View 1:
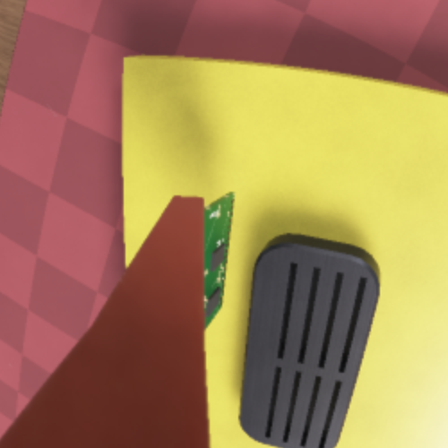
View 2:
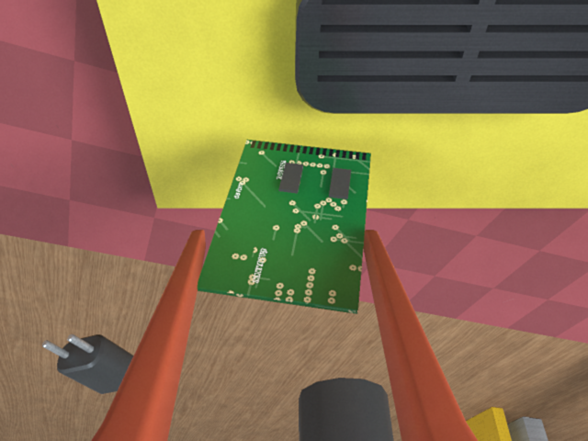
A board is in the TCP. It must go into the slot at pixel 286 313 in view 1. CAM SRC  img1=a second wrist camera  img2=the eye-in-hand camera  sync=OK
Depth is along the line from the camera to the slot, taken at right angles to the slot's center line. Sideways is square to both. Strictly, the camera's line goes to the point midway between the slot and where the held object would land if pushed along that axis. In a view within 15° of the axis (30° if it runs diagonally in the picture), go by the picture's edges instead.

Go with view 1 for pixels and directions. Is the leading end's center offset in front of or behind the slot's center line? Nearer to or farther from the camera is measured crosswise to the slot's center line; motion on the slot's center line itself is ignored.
in front
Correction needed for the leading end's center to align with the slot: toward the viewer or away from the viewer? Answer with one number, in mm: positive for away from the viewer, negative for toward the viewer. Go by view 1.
12.8
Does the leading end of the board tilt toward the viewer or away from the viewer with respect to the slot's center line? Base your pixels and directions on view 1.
away
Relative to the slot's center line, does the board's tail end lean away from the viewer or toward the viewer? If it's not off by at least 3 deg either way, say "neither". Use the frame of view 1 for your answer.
toward
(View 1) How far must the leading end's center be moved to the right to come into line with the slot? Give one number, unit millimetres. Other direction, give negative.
27.6
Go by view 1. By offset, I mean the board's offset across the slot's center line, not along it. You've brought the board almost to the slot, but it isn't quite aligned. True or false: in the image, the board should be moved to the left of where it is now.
False
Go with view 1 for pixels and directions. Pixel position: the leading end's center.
(226, 251)
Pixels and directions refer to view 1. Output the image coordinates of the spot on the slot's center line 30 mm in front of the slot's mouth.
(265, 366)
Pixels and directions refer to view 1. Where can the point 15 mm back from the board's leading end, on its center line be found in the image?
(213, 264)
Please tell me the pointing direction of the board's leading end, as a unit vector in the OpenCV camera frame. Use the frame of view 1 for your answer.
[0.22, -0.32, 0.92]
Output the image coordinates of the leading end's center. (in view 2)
(308, 147)
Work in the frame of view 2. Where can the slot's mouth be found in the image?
(386, 78)
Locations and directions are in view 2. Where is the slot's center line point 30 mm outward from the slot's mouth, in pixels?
(402, 151)
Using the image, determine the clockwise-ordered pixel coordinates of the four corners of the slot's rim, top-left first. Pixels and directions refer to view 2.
(317, 75), (457, 75), (455, 81), (317, 81)
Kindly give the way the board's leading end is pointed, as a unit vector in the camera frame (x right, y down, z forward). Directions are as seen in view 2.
[0.17, -0.73, 0.67]
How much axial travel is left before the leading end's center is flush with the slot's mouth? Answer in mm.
5.1 mm
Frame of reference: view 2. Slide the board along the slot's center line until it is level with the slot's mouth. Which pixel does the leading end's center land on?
(307, 136)
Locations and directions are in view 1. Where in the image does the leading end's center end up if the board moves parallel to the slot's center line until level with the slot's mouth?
(231, 244)
